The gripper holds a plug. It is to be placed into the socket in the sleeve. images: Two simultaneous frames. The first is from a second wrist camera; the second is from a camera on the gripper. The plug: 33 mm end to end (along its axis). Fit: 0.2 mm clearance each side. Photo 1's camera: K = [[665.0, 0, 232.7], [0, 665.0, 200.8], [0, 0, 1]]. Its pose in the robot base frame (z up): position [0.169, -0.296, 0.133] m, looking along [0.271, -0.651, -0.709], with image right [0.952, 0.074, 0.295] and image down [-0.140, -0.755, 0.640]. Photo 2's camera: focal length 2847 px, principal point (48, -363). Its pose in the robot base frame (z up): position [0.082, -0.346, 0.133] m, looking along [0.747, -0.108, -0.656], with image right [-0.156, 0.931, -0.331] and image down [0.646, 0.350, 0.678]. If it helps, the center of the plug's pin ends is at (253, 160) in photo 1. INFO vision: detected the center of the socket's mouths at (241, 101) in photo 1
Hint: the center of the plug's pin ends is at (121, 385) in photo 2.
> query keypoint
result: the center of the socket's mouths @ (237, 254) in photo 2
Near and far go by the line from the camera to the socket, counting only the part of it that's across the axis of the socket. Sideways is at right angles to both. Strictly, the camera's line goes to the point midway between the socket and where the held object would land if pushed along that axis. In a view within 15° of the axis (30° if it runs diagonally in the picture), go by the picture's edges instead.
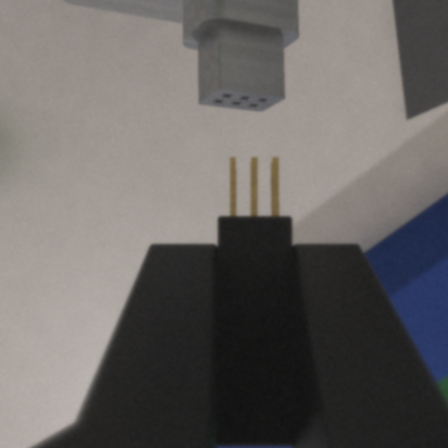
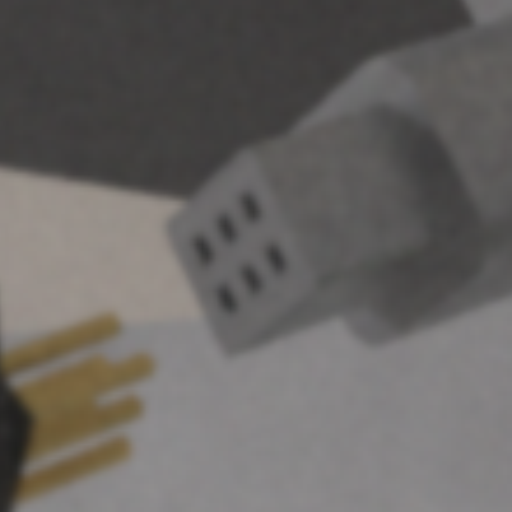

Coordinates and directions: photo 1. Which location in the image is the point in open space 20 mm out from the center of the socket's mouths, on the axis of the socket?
(243, 256)
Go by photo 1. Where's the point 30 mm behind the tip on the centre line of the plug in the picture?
(255, 415)
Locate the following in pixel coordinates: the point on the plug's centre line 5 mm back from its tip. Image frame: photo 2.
(27, 422)
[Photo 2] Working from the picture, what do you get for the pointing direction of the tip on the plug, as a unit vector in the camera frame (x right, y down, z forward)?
[0.81, -0.17, 0.56]
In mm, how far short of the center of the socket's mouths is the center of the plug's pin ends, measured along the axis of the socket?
8.5 mm
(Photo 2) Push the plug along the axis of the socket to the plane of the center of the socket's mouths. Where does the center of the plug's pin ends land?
(275, 326)
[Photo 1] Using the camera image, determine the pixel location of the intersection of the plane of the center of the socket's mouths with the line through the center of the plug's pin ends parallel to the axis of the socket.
(252, 93)
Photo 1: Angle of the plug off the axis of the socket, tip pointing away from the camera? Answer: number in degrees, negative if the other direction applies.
+1
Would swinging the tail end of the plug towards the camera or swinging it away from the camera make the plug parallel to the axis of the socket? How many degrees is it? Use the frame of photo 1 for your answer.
away, 1°
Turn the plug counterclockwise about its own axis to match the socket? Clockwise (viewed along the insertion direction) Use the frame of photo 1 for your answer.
no
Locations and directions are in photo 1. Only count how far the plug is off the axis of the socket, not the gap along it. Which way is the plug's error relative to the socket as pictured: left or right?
Right
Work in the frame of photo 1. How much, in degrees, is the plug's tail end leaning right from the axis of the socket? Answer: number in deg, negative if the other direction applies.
-1
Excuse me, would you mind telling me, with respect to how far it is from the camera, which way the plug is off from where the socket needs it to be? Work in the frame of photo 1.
Too near the camera
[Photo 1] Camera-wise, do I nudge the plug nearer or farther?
farther
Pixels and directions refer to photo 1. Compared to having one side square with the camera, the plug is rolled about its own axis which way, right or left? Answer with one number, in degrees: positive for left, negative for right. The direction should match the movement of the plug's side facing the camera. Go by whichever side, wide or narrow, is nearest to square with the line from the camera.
-2
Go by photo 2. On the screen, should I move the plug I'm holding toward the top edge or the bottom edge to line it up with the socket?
top
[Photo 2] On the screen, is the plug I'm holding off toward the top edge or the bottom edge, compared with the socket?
bottom
